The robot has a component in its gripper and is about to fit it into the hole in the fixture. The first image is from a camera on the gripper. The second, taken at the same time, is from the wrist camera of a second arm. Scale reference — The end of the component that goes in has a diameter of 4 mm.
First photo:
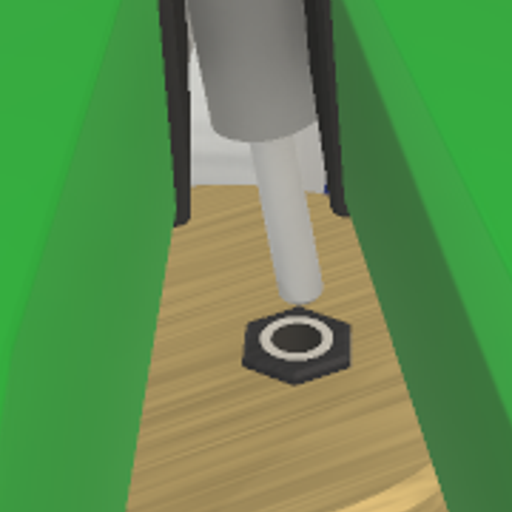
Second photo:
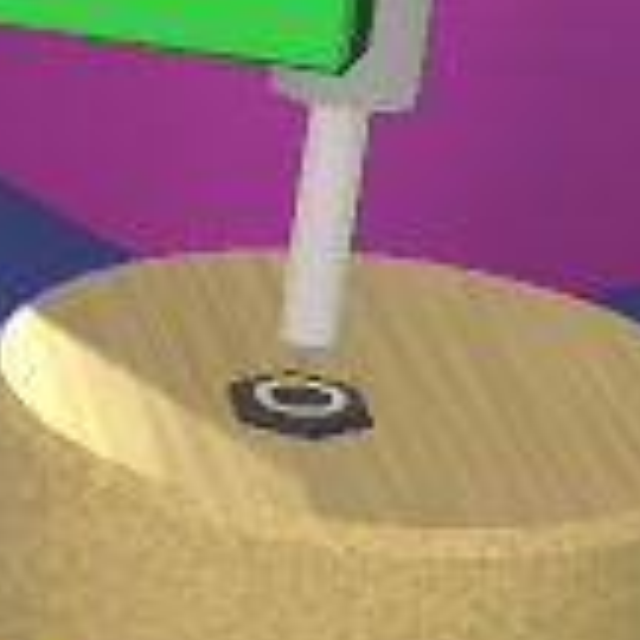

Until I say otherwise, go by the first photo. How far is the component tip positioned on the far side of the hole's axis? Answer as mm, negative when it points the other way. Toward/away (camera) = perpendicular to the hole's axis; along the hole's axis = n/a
+0.1

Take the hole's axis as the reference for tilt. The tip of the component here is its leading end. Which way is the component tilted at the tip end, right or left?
Right
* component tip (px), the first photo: (302, 296)
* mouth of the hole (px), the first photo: (296, 338)
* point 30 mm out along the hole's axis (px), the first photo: (273, 28)
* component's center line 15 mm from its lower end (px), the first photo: (272, 144)
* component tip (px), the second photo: (305, 346)
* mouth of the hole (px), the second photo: (300, 396)
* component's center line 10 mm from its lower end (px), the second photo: (325, 208)
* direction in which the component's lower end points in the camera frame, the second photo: [-0.11, 0.92, 0.38]
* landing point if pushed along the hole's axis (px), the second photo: (299, 400)
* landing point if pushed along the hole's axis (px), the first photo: (305, 337)

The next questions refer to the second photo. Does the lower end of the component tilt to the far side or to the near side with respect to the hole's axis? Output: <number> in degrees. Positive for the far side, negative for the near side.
-6.0

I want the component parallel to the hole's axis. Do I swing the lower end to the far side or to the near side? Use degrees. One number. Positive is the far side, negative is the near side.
+6.0
